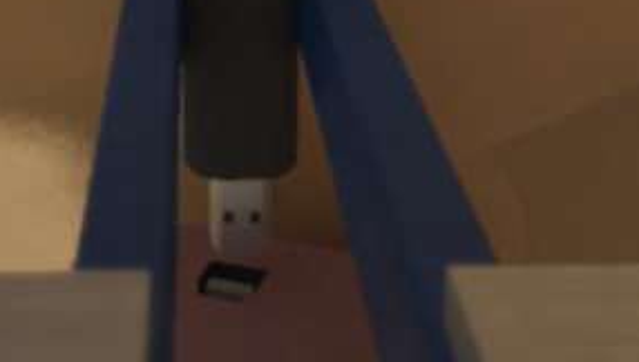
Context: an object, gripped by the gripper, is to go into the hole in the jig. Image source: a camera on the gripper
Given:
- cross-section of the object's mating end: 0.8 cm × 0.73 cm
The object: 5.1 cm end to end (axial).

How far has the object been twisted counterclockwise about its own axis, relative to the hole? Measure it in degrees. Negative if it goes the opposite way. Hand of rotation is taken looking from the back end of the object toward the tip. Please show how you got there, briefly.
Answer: Across its tip, its midline runs from (210, 239) to (269, 239)
Matched to the hole, that would run from (212, 232) to (268, 246)
So it's rolled about 23° counterclockwise
Final answer: 23
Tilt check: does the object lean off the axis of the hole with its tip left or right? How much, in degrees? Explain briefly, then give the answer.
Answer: Tip at (240, 239)
30 mm back along its center line: (240, 30)
If it were straight, that would be at (226, 27)
The difference has a component of 13.1 px right
At about 7.71 px/mm, that's 13.1 / 7.71 = 1.7 mm
Its back end leans asin(1.7 / 30) = 3° that way, so its tip points left
Final answer: left, 3°
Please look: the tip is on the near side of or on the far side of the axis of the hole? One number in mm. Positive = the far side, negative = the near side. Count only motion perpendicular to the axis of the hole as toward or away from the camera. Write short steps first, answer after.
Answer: Tip at (240, 239), hole at (229, 281)
Gap along the axis ≈ 6.0 mm
Pushed straight in, it lands at (243, 280)
Its miss has a component of 0.4 px to the far side
Scale that way ≈ 4.39 px/mm
Offset = 0.4 / 4.39 = 0.1 mm
Final answer: 0.1
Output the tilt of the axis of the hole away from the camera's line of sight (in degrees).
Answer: 57°
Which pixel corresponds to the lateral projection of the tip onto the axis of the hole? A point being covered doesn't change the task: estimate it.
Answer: (226, 240)
